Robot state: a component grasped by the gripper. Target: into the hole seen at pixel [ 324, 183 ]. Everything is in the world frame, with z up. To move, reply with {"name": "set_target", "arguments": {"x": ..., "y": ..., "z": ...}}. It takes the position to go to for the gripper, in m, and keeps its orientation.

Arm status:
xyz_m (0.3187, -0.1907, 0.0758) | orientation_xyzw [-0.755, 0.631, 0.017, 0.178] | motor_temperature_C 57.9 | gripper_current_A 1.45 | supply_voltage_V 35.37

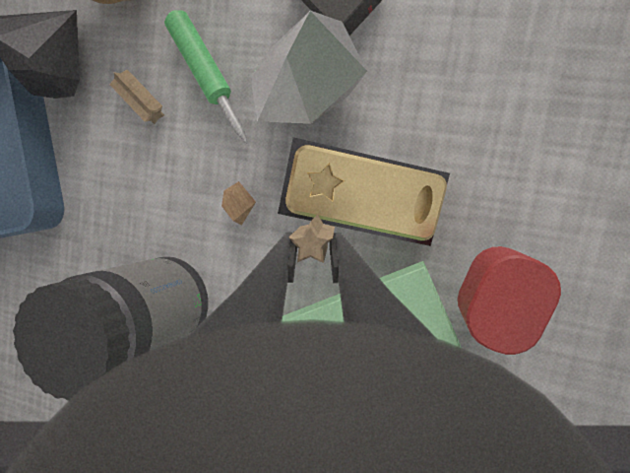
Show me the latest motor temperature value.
57.9 C
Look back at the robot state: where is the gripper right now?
(0.3187, -0.1907, 0.0758)
